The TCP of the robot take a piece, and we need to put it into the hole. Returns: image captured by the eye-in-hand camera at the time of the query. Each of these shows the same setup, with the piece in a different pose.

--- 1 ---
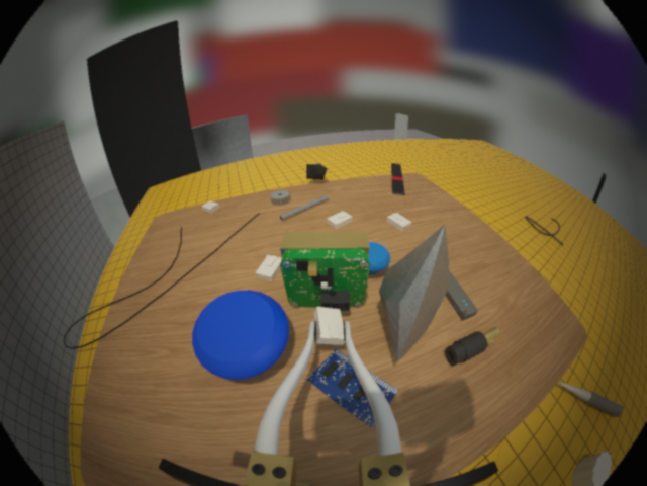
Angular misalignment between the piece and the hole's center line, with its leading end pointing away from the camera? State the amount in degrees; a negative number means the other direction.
2.5
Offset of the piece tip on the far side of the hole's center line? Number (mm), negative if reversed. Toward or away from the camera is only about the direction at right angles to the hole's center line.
-2.8
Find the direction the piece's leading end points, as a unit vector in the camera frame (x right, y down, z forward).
[-0.12, -0.58, 0.80]

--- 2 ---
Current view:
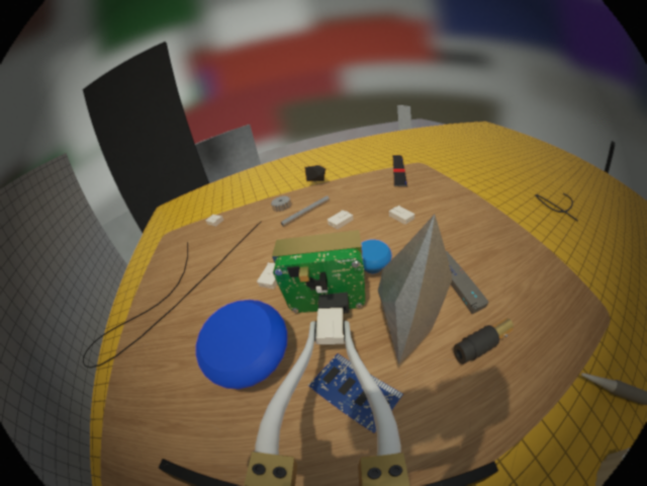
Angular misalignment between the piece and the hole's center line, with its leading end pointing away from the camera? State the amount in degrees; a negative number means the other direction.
6.5
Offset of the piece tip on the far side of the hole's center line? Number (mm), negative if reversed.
0.4
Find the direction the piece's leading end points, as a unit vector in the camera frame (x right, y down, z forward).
[0.05, -0.53, 0.84]

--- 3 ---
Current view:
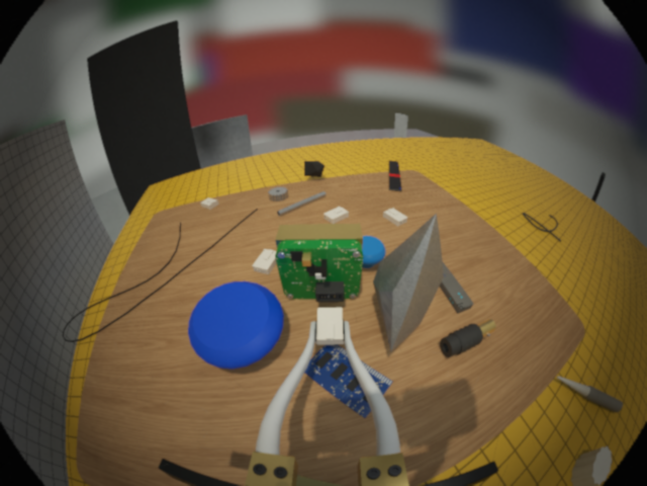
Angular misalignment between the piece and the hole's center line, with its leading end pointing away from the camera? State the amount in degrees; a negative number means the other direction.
0.0
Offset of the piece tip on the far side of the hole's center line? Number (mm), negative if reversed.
0.0
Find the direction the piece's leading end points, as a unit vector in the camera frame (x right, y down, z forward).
[0.02, -0.63, 0.78]

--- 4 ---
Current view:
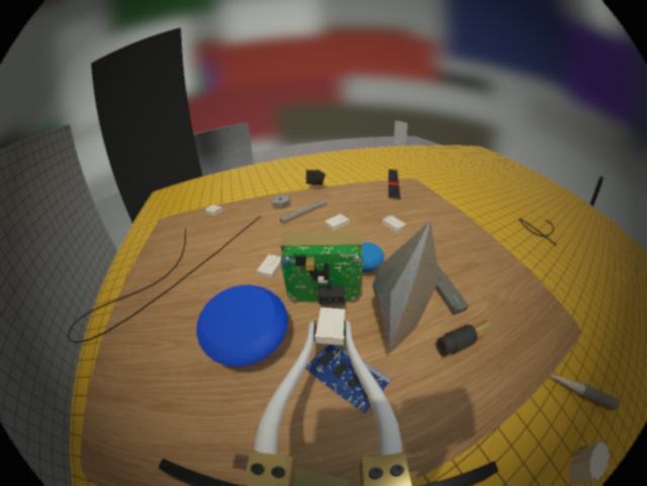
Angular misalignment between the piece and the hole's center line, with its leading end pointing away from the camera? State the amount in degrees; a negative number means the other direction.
5.0
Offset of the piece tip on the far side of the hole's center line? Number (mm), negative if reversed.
-7.8
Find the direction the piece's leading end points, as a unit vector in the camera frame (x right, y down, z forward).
[0.11, -0.53, 0.84]
